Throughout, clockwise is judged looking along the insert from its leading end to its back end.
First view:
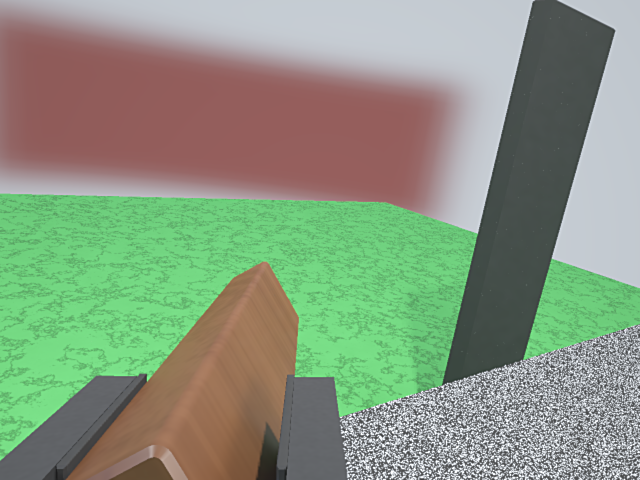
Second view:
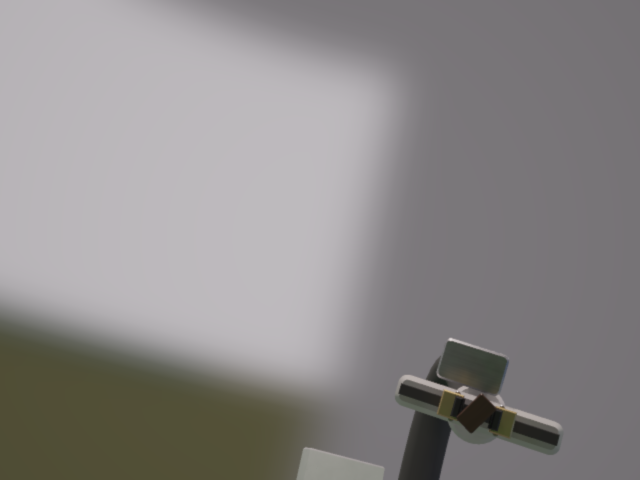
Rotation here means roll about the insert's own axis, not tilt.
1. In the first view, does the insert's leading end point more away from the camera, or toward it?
Away

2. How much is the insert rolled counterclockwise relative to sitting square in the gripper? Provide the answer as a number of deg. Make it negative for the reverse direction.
-29
